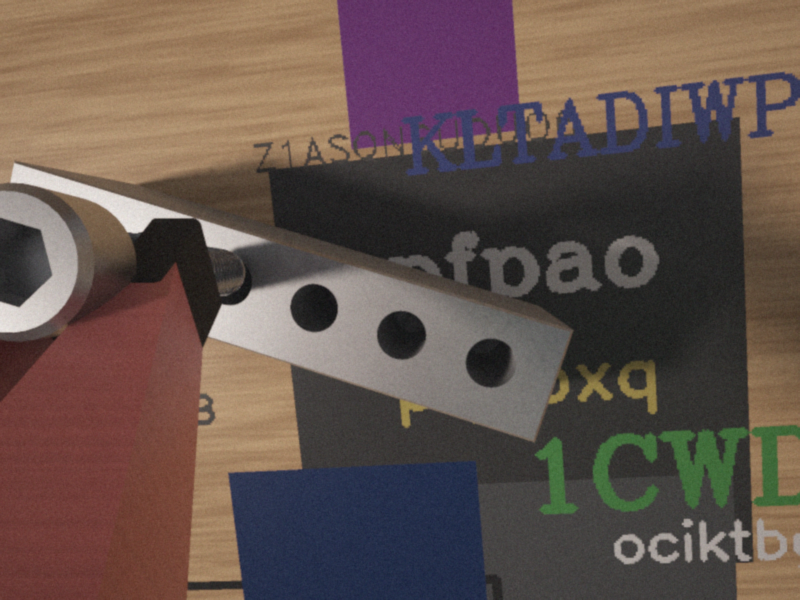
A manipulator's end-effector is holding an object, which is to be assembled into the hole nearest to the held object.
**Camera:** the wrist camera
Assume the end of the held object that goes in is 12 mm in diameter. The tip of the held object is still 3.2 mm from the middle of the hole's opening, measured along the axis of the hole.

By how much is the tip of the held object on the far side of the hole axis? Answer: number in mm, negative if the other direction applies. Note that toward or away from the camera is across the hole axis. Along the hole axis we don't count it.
-0.3
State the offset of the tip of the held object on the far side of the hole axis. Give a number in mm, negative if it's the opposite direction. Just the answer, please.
-0.3
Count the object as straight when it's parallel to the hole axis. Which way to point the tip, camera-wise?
Toward the camera.
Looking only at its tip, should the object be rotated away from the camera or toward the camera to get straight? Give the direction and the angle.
Toward the camera, 6.3°
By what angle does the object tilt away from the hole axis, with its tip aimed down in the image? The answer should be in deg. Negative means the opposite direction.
3.0
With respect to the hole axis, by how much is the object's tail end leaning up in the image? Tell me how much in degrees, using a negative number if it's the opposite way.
3.0
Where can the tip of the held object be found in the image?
(223, 272)
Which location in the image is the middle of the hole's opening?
(228, 281)
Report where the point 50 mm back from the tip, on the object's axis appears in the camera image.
(116, 267)
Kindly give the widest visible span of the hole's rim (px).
49 px
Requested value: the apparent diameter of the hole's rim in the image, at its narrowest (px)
46 px
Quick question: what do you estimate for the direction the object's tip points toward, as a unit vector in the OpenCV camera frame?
[0.00, -0.04, 1.00]
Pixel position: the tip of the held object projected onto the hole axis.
(223, 282)
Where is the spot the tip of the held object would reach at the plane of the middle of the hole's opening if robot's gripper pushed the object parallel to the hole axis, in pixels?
(228, 272)
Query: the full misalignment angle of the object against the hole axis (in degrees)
6.9 deg
